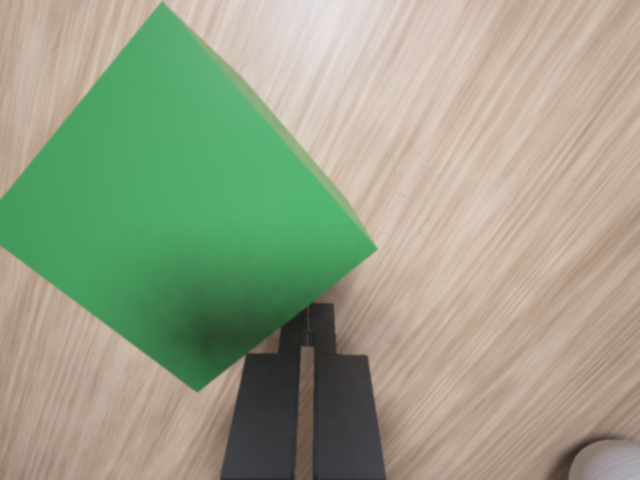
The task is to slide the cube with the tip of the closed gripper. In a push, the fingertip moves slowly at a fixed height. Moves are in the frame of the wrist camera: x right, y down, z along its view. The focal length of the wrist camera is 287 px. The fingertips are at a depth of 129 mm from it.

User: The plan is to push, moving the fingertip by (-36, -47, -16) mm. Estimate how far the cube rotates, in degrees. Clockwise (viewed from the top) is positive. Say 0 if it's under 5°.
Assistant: 44
